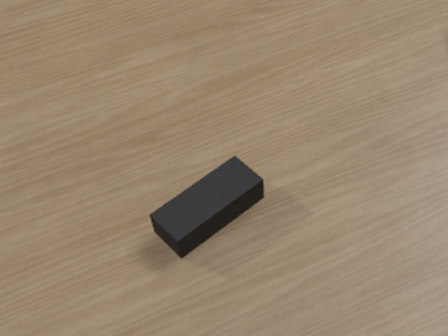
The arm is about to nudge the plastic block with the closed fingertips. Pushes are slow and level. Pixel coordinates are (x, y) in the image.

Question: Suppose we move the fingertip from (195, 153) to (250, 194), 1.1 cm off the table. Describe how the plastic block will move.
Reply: It slides, and turns clockwise by about 45° (seen from above).
